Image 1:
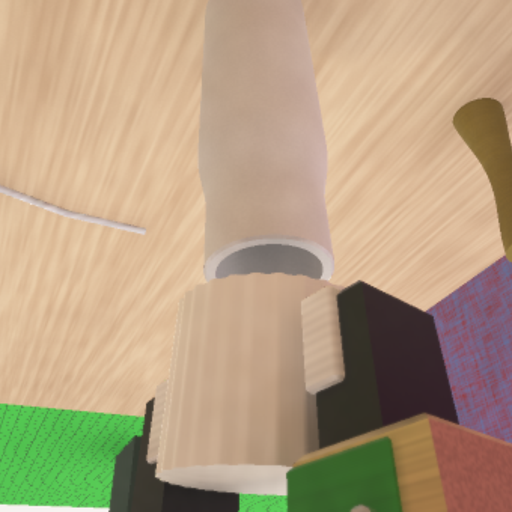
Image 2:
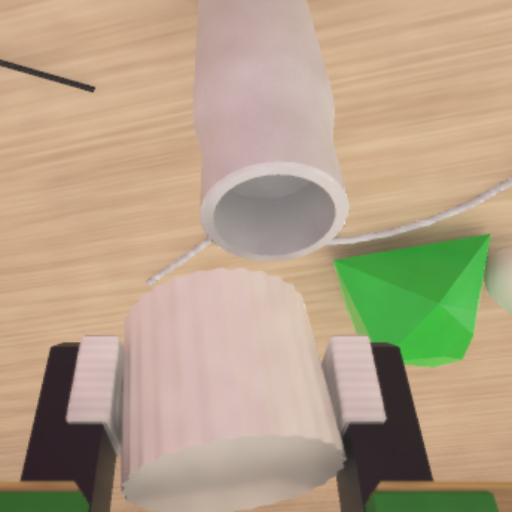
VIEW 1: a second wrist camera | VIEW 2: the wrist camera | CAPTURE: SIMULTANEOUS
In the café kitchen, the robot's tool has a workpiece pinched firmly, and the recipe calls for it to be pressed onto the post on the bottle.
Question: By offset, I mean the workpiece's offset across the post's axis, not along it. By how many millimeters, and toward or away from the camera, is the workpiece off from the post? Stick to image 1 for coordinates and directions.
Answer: 17 mm toward the camera.
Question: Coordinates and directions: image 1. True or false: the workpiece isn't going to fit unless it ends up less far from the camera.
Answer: False
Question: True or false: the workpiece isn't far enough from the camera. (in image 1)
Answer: True
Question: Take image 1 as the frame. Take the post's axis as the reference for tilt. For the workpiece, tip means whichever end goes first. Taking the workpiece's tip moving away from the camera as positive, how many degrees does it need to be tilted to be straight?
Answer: 5°
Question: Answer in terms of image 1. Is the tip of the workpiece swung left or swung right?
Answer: It's swung right.
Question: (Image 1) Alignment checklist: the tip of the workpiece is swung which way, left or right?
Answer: right
